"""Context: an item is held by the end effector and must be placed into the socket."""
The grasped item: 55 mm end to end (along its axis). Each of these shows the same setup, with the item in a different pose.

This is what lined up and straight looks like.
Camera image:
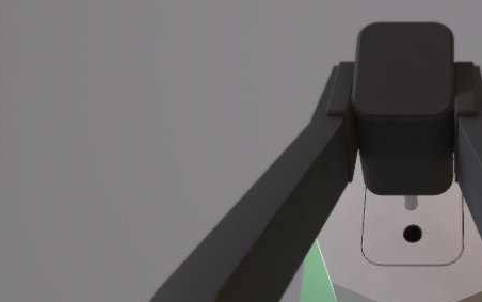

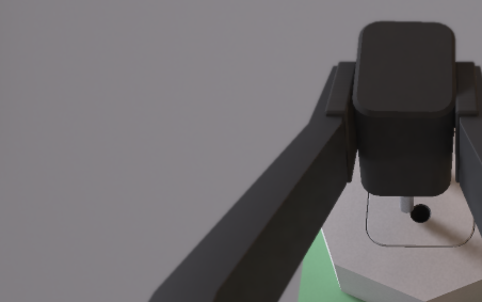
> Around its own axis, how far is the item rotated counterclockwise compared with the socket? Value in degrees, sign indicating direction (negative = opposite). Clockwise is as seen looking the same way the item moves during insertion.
0.4

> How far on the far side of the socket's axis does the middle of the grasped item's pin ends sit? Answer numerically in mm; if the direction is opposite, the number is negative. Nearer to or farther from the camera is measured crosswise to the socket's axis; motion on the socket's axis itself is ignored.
1

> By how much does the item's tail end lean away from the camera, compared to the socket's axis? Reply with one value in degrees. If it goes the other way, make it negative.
2.2

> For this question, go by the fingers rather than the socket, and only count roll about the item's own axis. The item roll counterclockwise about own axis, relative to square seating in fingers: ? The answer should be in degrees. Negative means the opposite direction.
0.0
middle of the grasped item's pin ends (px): (407, 180)
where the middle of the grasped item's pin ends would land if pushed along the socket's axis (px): (407, 183)
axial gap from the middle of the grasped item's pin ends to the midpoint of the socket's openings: 2 mm

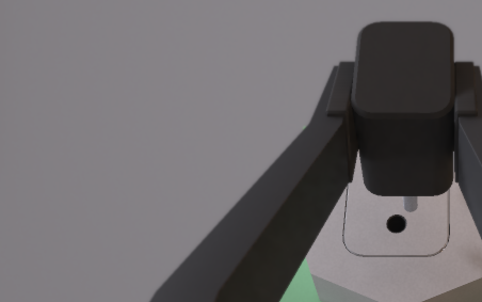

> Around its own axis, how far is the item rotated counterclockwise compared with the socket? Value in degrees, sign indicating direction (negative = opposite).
0.0

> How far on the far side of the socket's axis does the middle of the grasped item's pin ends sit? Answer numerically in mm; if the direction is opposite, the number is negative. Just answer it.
1

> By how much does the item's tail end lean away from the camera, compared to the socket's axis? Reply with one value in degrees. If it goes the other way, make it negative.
0.9

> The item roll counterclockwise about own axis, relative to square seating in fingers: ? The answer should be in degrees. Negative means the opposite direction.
0.0
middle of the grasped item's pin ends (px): (411, 179)
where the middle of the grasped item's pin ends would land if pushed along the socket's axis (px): (412, 193)
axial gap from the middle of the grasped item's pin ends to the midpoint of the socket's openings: 9 mm

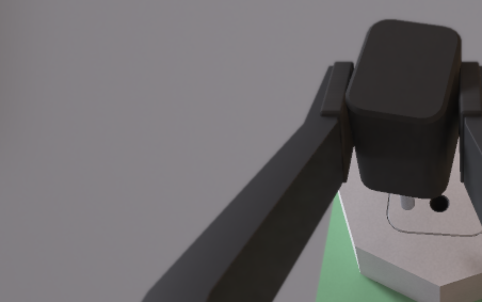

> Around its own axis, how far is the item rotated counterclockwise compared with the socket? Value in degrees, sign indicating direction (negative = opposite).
-7.3

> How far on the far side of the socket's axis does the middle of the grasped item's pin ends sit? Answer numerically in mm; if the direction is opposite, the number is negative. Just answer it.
-5

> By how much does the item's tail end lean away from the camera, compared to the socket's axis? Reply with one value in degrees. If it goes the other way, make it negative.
0.1

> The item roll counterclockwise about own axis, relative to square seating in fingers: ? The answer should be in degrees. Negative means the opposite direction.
-11.1
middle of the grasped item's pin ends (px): (414, 177)
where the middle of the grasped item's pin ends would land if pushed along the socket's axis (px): (415, 193)
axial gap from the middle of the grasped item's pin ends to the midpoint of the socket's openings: 10 mm

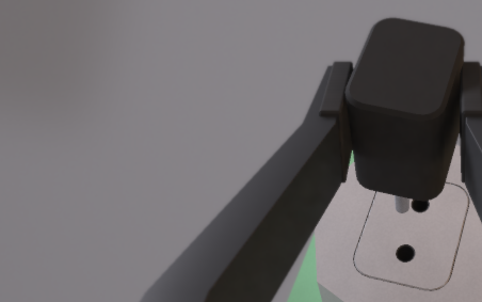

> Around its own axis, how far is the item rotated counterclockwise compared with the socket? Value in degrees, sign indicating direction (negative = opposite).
0.0

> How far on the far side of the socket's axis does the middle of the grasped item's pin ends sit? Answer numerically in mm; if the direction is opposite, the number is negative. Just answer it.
0

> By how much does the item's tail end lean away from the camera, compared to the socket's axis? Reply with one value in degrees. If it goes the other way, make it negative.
-0.2

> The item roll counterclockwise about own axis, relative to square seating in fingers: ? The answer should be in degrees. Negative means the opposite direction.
-13.6
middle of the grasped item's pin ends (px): (410, 181)
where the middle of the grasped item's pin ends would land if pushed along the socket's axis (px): (412, 227)
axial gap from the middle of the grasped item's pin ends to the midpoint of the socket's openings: 28 mm

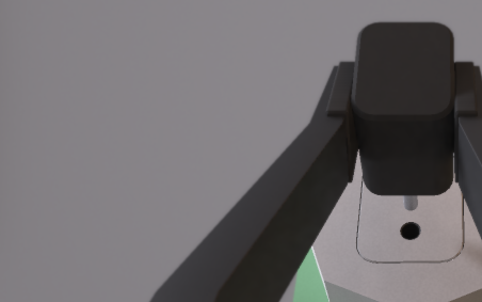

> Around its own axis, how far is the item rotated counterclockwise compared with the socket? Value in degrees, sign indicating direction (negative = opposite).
0.0

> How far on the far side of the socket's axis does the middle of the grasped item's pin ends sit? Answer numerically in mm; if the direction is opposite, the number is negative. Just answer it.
4

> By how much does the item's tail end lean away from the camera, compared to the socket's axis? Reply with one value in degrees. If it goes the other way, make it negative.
-5.6

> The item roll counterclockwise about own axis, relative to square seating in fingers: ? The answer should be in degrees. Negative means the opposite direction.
0.0
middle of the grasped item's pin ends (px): (411, 177)
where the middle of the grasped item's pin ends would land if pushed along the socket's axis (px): (413, 193)
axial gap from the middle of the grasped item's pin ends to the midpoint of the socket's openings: 9 mm

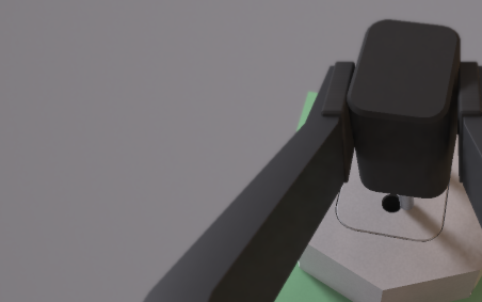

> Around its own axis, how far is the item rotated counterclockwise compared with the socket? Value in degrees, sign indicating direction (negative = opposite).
-1.6

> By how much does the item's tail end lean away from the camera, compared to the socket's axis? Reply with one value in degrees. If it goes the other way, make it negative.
-1.0

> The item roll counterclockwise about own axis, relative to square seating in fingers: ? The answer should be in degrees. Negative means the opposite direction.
-8.7
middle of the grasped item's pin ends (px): (412, 177)
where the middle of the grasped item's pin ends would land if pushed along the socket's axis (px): (412, 178)
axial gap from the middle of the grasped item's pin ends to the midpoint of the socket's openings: 1 mm

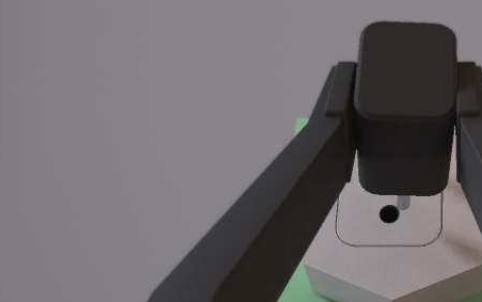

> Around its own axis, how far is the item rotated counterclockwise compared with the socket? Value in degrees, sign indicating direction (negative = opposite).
0.0

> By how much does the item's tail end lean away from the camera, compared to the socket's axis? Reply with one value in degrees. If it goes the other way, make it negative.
-0.7

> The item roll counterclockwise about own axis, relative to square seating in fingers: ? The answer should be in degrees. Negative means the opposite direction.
0.0
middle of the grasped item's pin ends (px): (404, 177)
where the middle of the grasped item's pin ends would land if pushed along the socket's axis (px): (404, 187)
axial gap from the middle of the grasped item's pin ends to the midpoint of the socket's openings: 6 mm
